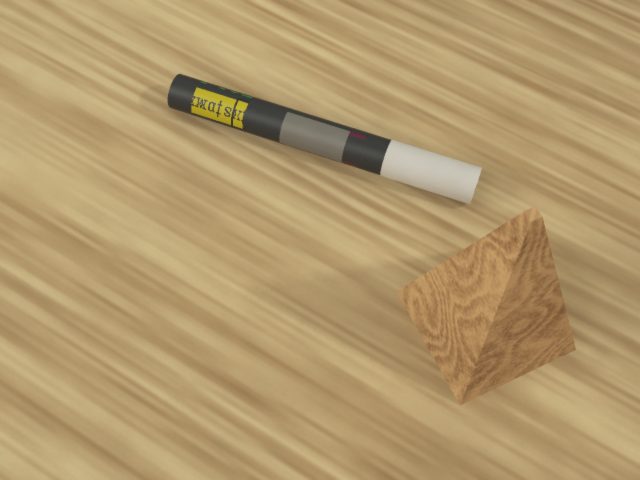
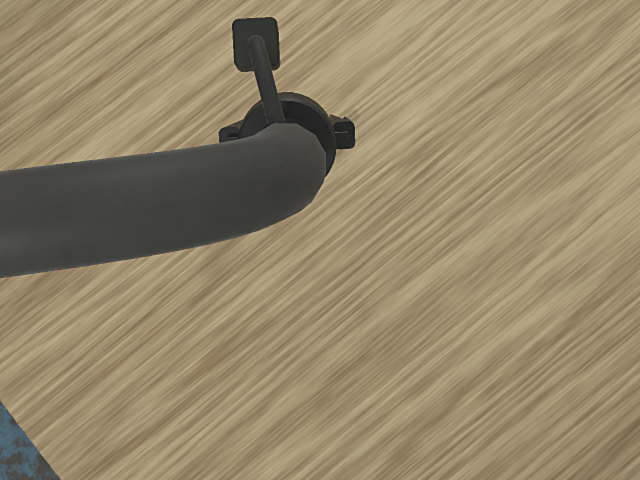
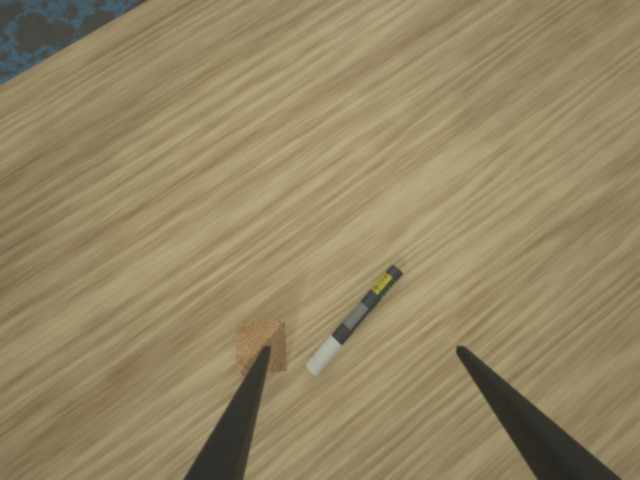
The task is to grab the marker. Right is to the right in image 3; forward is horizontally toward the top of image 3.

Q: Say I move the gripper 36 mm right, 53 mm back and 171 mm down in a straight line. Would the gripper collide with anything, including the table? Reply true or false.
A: false
